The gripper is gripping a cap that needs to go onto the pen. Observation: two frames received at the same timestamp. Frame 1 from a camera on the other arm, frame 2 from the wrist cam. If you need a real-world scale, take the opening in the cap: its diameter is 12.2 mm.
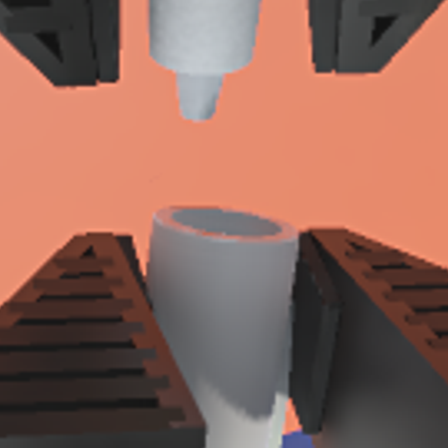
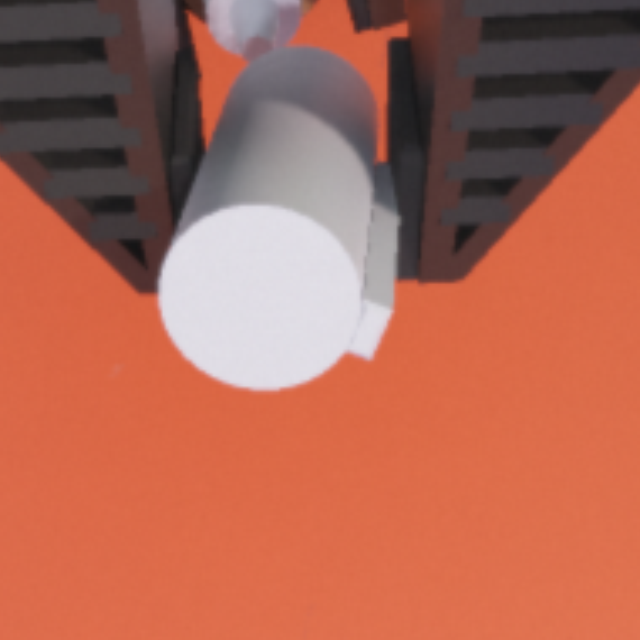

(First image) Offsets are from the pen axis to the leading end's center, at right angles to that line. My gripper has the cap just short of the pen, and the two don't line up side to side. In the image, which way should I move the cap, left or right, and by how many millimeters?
Left, 4 mm

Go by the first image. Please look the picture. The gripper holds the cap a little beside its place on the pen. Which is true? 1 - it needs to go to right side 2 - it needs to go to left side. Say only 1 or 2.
2

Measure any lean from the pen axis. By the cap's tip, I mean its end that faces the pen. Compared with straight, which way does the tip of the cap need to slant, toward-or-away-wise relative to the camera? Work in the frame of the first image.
Toward the camera

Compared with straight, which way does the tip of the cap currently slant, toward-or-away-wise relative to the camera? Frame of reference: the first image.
Away from the camera

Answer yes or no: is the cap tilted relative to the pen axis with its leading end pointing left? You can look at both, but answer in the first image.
no

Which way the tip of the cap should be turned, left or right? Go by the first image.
It should be turned to the left.
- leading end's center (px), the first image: x=226, y=222
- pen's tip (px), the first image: x=197, y=113
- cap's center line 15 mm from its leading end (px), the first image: x=208, y=353
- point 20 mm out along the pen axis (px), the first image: x=187, y=277
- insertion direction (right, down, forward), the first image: [0.02, -0.83, -0.56]
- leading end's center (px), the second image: x=300, y=123
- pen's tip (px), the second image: x=256, y=50
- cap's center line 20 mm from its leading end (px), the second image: x=282, y=199
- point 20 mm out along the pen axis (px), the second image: x=264, y=166
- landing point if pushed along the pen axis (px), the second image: x=293, y=48
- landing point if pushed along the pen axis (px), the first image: x=234, y=111

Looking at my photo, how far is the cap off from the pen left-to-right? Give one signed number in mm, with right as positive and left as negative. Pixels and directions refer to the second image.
+4 mm

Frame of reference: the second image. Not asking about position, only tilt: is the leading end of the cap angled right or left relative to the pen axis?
right

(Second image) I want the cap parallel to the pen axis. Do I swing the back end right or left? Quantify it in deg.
right, 7°

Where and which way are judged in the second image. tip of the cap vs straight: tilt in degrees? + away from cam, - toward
+17°

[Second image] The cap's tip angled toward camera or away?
away
